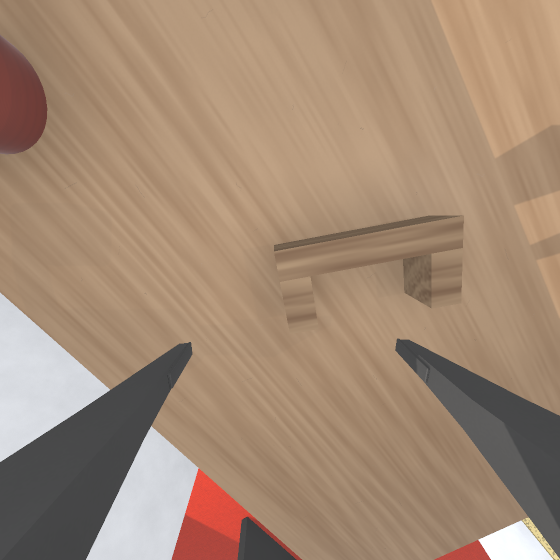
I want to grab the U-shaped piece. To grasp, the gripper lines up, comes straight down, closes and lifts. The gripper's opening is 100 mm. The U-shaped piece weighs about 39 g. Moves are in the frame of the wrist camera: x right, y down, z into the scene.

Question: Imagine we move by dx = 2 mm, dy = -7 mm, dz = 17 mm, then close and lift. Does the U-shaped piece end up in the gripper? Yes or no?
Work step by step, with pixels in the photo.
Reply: Open fingertips: (207, 326) and (385, 323)
Their height above the table: 22 mm
Way in: clear.
The fingers overlap it by 5 mm from their tips.
Width at the pads: 16 mm
Once gripped, the pads press on it about 5° from head-on.
Weight: about 39 g
Center of mass: (361, 262), 48 mm horizontally from the middle of where it's gripped
The pads can hold that.
Answer: Yes

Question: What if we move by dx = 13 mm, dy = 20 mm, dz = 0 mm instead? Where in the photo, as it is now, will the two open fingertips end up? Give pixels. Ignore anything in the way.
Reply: (218, 388) and (421, 383)

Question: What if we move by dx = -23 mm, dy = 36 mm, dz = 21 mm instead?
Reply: (166, 399) and (338, 395)
